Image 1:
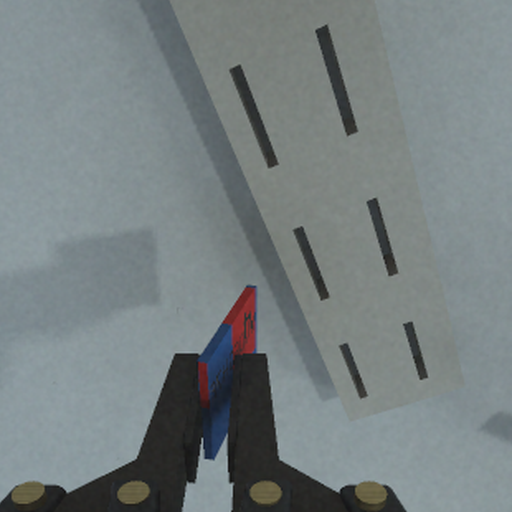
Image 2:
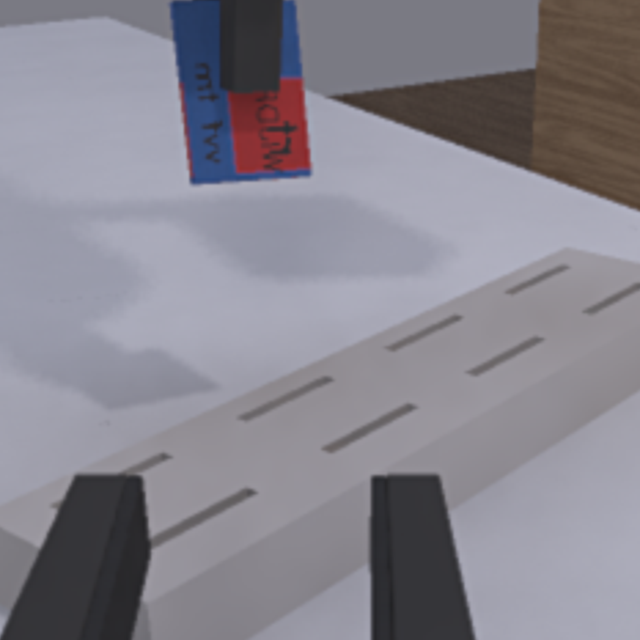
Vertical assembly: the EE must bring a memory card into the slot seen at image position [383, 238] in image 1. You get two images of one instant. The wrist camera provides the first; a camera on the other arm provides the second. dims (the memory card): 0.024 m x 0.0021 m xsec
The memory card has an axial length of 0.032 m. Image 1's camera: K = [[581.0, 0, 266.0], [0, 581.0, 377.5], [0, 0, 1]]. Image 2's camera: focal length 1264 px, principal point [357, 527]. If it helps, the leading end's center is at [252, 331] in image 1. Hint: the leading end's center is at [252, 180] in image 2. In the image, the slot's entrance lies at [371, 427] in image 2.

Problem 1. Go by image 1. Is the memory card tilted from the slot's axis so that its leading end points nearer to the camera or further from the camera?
Further
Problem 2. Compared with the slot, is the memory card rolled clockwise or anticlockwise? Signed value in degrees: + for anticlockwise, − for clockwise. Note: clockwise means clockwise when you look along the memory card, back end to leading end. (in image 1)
-22
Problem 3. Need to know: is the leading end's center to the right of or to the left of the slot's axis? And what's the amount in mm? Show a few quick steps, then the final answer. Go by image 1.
Leading end at [252, 331], slot at [383, 238]
Gap along the axis ≈ 37.1 mm
Pushed straight in, it lands at [250, 256]
Its miss has a component of 133.8 px to the left
Scale that way ≈ 3.58 px/mm
Offset = 133.8 / 3.58 = 37.4 mm
Answer: Left, 37.4 mm
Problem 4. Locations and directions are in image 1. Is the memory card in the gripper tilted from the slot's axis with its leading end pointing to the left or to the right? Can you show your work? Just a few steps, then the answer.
Leading end at [252, 331]
30 mm back along its center line: [209, 407]
If it were straight, that would be at [255, 419]
The difference has a component of 40.3 px to the left
At about 5.07 px/mm, that's 40.3 / 5.07 = 7.9 mm
Its back end leans asin(7.9 / 30) = 15° that way, so its leading end points to the right
Answer: Right
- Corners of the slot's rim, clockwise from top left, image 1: [366, 201], [376, 197], [398, 273], [388, 276]
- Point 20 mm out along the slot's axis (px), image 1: [398, 274]
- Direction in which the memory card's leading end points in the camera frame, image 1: [0.26, -0.56, 0.79]
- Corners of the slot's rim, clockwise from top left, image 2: [319, 449], [407, 402], [419, 406], [331, 453]
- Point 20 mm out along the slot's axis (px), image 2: [369, 323]
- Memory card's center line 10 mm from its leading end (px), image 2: [246, 125]
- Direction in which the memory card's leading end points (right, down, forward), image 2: [0.09, 0.97, 0.22]
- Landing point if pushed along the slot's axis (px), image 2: [264, 363]
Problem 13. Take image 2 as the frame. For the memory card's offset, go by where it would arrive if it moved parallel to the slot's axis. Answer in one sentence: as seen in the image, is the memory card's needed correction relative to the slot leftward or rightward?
Its needed correction is rightward.
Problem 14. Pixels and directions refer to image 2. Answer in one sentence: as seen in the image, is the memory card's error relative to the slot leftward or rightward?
Its error is leftward.
